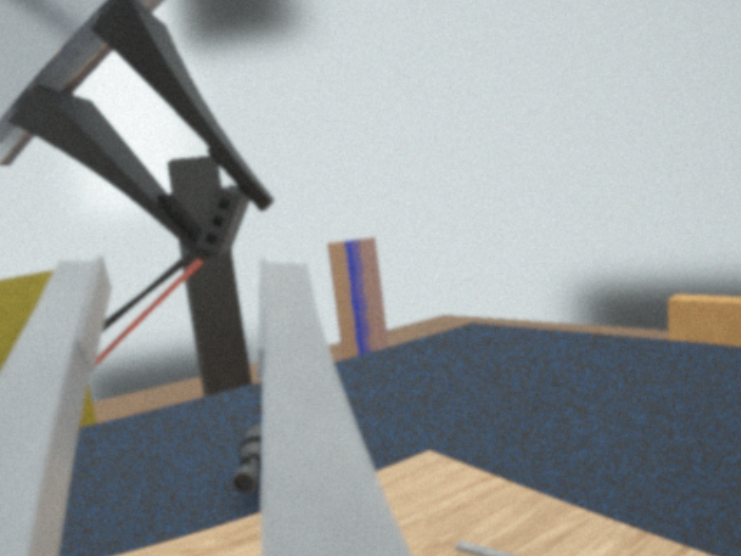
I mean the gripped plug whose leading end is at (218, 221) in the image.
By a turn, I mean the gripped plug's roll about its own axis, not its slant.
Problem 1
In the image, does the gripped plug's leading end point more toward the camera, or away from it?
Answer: Toward

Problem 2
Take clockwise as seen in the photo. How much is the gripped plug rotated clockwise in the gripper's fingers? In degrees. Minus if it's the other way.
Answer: -27

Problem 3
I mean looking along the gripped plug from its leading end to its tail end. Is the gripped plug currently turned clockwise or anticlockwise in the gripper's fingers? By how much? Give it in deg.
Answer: 27 deg anticlockwise
